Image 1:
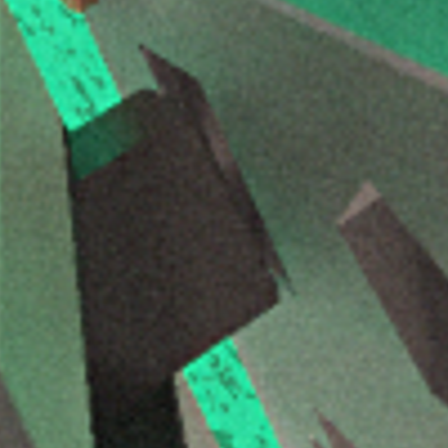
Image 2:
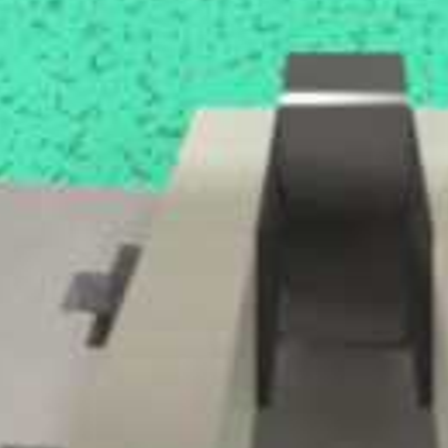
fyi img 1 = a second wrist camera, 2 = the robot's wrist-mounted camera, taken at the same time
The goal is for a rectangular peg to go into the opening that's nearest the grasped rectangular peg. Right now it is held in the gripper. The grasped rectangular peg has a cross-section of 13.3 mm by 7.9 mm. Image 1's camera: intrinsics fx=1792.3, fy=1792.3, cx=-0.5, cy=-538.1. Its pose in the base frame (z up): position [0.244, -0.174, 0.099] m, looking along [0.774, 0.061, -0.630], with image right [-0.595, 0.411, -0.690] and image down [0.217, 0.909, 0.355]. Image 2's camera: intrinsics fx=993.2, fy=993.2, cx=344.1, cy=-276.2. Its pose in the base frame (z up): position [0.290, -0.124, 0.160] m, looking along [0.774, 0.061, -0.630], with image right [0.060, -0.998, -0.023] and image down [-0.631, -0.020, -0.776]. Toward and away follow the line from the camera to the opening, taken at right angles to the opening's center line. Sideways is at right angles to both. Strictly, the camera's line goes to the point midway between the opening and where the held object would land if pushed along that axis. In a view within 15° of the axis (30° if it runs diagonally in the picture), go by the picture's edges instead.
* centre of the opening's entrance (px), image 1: (215, 166)
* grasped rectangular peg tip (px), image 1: (215, 187)
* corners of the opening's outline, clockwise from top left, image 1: (140, 46), (199, 83), (295, 294), (229, 242)
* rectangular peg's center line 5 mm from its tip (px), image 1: (151, 228)
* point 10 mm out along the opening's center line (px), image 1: (87, 248)
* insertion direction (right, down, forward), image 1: [0.86, -0.41, 0.31]
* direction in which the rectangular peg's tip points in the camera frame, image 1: [0.86, -0.41, 0.31]
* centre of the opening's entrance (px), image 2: (346, 306)
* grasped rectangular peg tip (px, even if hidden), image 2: (344, 315)
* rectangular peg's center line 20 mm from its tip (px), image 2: (344, 176)
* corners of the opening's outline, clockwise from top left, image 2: (288, 269), (410, 275), (410, 347), (278, 339)
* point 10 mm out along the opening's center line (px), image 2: (346, 239)
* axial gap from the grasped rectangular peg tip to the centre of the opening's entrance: 1.1 mm
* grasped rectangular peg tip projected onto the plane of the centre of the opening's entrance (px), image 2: (344, 322)
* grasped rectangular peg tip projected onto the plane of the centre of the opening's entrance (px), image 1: (230, 177)

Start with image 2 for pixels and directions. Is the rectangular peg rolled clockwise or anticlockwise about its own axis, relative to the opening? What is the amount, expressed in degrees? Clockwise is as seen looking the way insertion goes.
3.7° anticlockwise

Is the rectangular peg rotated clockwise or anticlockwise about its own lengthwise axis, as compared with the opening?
anticlockwise
